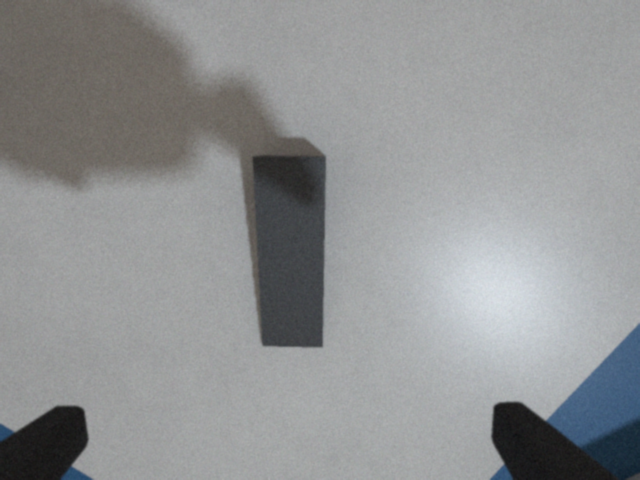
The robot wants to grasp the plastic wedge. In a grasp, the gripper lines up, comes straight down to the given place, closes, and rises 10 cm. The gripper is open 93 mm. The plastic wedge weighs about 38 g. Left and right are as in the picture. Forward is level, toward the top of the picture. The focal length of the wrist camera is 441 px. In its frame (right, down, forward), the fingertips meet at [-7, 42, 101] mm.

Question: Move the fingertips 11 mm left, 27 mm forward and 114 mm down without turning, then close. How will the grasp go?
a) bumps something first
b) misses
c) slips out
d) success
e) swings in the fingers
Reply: d
